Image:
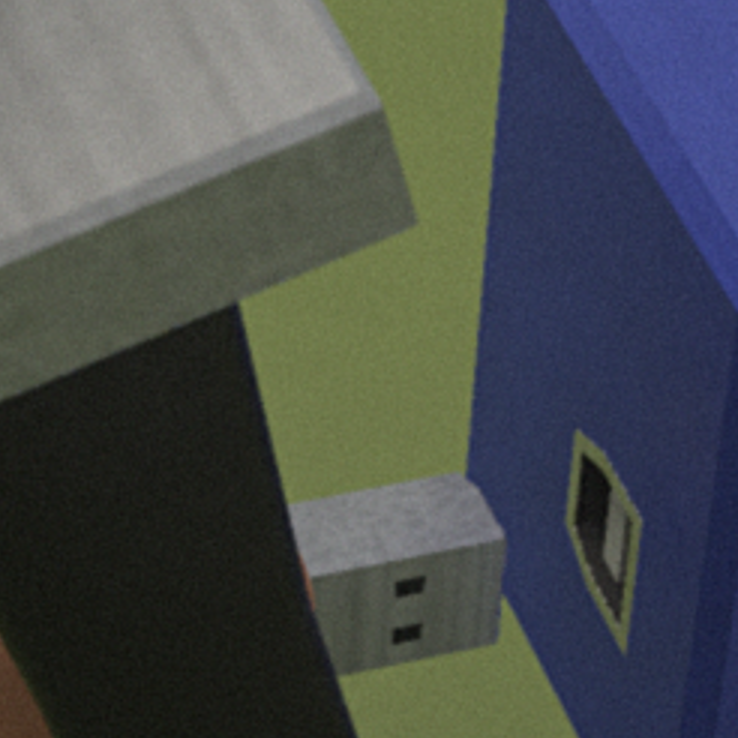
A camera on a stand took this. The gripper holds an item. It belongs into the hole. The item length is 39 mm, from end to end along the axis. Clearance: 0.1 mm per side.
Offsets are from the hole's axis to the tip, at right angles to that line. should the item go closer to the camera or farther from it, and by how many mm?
closer to the camera, 1.6 mm
